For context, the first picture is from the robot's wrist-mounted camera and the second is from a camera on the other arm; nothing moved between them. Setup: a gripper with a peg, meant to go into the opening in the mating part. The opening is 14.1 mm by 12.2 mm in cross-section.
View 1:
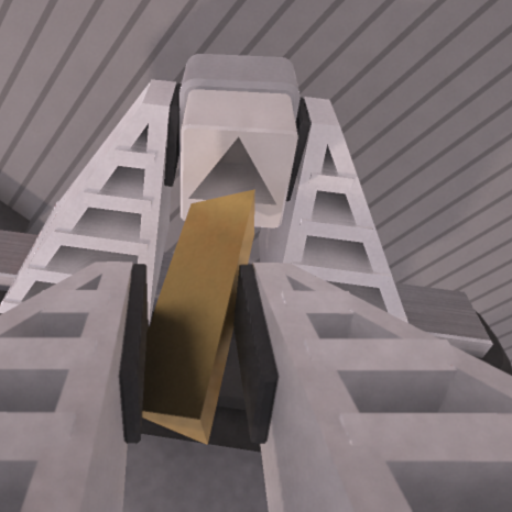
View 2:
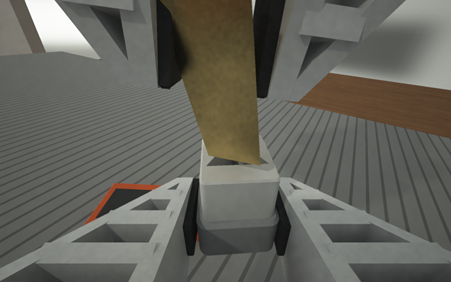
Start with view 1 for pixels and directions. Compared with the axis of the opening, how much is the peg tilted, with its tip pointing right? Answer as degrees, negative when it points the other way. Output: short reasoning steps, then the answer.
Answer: Tip at [232, 210]
30 mm back along its center line: [176, 421]
If it were straight, that would be at [228, 409]
The difference has a component of 54.7 px left
At about 9.58 px/mm, that's 54.7 / 9.58 = 5.7 mm
Its rear end leans asin(5.7 / 30) = 11° that way, so its tip points right
=> +11
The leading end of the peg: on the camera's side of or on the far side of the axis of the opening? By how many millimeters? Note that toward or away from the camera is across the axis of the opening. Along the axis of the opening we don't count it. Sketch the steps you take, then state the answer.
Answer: View 1: tip at [232, 210], opening at [234, 181]
View 2: tip at [238, 148], opening at [235, 154]
Let g be the gap along the axis, d the offset away from view 1's camera, and s the offset to the right in view 1
s ≈ -0.1 mm
In view 1 it looks 4.3 mm out along the axis: 0.6 g + 0.8 d = 4.3
In view 2 it looks 1.2 mm out along the axis: 0.81 g - 0.57 d + 0.11 s = 1.2
Solving: g = 3.5 mm, d = 2.8 mm
=> 2.8 mm to the far side
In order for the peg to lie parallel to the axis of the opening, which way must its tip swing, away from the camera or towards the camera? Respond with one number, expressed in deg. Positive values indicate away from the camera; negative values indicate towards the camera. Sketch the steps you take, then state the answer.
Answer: If it were straight, the peg would be seen about 41° from end-on
It's seen about 54° from end-on
Its rear end leans 54 - 41 = 13° away from the camera, so its tip points towards the camera
=> +13
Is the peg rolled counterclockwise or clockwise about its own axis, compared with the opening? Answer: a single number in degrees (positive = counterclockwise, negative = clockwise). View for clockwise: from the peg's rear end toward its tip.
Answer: -26
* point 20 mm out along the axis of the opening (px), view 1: [232, 283]
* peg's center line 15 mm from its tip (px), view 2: [227, 86]
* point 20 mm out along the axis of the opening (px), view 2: [239, 65]
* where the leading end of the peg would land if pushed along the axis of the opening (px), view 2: [237, 161]
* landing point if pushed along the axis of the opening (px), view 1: [233, 195]
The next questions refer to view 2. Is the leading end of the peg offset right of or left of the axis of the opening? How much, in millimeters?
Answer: 0.5 mm right
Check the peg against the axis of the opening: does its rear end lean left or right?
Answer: left
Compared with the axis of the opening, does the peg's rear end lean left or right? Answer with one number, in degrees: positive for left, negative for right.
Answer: +8
